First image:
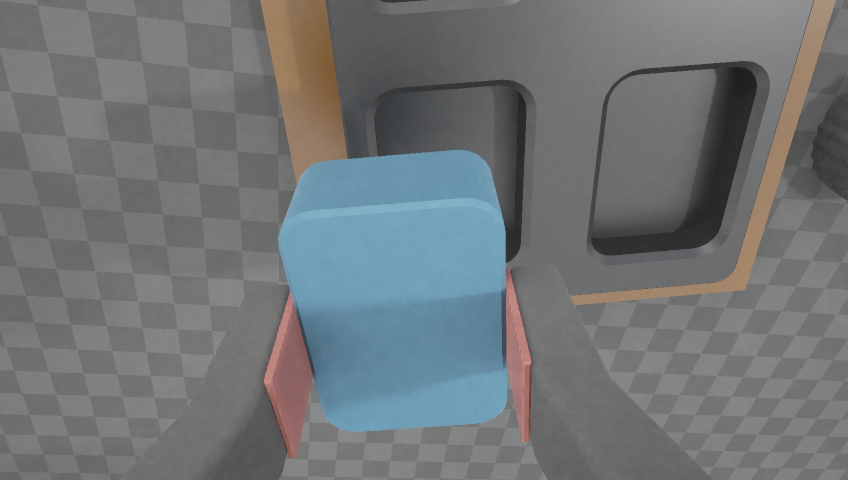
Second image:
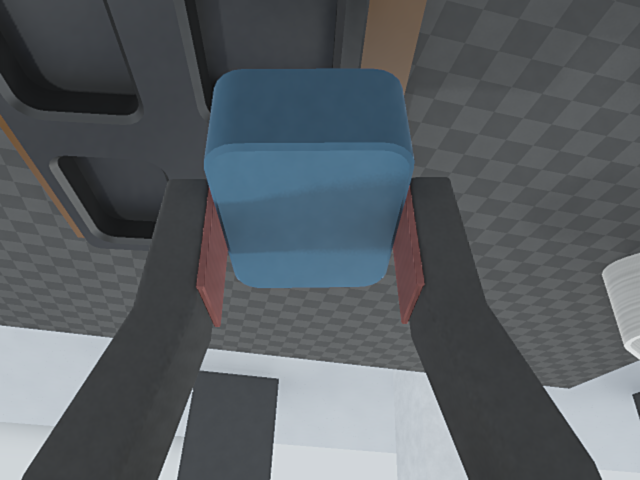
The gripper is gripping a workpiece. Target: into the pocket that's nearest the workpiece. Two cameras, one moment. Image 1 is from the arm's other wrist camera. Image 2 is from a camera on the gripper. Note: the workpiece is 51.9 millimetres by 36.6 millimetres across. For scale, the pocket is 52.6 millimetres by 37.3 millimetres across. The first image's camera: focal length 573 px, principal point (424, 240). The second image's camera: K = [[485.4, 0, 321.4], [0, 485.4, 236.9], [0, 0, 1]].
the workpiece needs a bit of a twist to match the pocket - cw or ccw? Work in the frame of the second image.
cw
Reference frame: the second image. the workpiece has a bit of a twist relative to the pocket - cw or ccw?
ccw
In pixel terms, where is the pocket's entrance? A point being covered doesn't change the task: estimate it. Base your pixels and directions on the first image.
(453, 191)
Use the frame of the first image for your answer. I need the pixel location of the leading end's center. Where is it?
(405, 268)
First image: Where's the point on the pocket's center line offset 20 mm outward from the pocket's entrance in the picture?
(464, 232)
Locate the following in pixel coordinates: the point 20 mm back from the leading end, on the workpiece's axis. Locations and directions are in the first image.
(403, 333)
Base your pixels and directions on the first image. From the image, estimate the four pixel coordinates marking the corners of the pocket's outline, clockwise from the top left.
(371, 98), (529, 85), (521, 267), (390, 279)
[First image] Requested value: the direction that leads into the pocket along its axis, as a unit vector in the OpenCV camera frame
[-0.07, -0.54, 0.84]
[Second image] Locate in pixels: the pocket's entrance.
(263, 56)
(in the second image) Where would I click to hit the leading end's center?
(309, 159)
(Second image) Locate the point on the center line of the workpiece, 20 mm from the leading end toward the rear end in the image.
(310, 233)
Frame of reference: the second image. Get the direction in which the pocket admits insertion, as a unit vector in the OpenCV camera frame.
[0.04, -0.84, 0.54]
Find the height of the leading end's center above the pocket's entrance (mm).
34.0 mm
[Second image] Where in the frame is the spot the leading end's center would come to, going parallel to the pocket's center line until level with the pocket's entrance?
(316, 63)
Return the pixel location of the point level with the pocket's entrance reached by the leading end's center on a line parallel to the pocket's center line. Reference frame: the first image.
(399, 191)
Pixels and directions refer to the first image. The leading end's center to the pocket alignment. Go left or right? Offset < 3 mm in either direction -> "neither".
Right
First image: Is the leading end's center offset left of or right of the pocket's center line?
Left
